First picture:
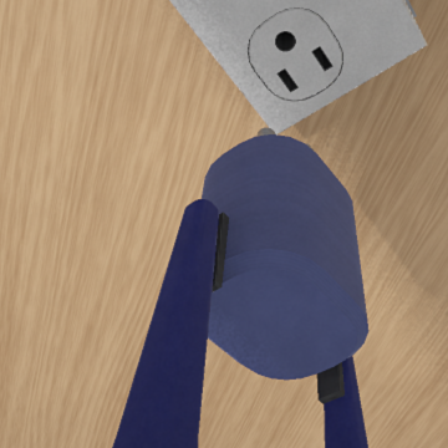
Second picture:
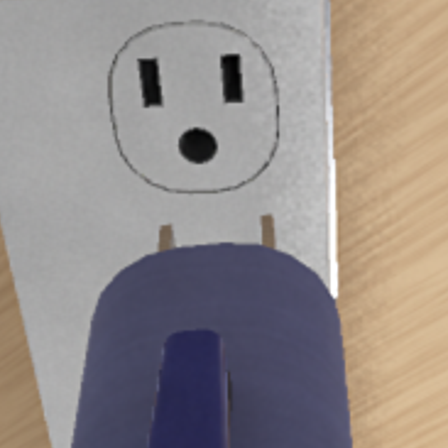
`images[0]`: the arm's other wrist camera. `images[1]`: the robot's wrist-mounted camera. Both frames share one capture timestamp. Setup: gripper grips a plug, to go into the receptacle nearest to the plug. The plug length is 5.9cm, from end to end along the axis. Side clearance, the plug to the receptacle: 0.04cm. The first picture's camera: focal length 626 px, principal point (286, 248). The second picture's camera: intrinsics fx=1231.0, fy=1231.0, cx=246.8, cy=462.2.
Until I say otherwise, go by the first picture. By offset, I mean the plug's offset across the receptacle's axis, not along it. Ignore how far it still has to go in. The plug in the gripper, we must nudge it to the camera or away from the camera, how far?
To the camera, 3.3 mm.
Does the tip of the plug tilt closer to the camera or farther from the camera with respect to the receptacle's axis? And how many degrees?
closer, 1°
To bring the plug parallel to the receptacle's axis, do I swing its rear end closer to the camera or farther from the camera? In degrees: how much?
closer, 1°
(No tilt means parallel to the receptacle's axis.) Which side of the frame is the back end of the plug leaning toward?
Left
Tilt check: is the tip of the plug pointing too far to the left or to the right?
right
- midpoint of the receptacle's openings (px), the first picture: (295, 56)
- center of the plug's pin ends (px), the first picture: (280, 150)
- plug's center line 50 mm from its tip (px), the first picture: (278, 293)
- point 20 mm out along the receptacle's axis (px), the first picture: (299, 87)
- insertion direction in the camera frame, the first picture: [-0.04, -0.66, 0.75]
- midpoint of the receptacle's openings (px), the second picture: (194, 111)
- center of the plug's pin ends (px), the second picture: (224, 273)
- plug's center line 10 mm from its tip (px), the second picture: (223, 319)
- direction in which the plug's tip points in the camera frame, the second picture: [0.00, -0.67, 0.74]
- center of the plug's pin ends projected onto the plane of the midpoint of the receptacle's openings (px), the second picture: (239, 110)
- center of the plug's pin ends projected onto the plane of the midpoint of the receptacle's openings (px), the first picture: (276, 68)
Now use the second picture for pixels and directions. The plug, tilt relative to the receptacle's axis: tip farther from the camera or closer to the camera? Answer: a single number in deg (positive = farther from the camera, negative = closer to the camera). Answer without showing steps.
0
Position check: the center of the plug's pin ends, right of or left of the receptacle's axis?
right
